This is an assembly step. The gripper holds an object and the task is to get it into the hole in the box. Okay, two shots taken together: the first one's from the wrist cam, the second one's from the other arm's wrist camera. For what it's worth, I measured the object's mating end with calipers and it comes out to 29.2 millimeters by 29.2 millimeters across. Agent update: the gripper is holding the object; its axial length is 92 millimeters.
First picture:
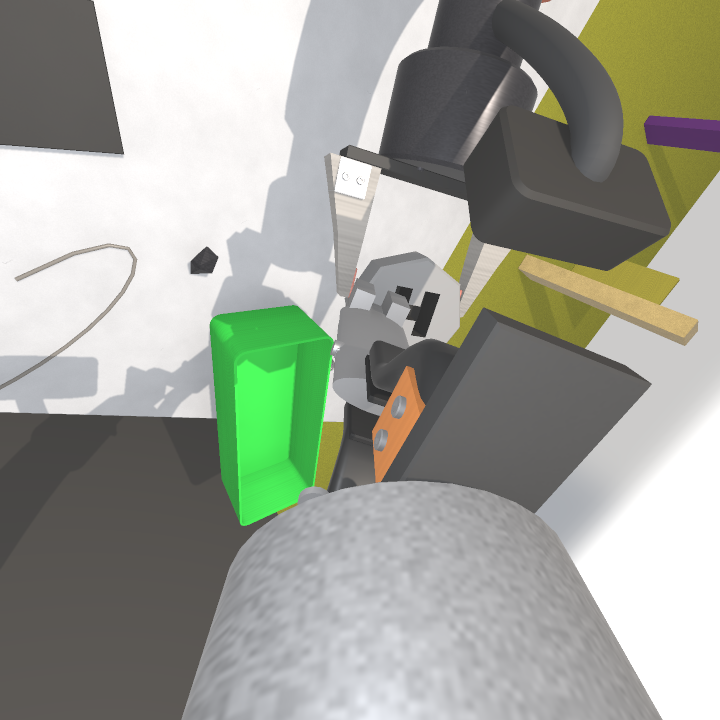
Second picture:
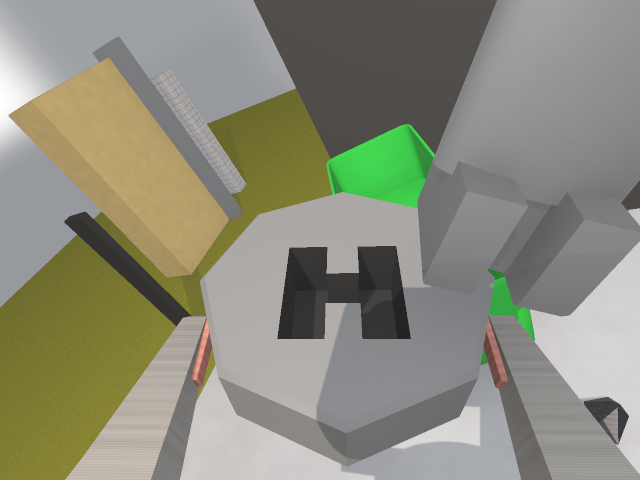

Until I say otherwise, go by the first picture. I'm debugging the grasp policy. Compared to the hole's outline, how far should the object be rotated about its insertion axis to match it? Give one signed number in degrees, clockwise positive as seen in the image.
-7°
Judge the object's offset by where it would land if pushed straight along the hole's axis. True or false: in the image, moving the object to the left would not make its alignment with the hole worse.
False
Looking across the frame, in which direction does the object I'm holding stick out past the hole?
To the left.
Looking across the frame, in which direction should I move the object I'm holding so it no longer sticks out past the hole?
To the right.
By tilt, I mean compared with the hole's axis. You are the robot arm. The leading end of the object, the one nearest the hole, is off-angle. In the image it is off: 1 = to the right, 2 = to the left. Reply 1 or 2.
1
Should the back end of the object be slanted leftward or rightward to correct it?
It should be slanted rightward.
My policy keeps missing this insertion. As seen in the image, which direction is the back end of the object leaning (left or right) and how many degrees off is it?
Left, 13 degrees
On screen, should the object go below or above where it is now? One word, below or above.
below
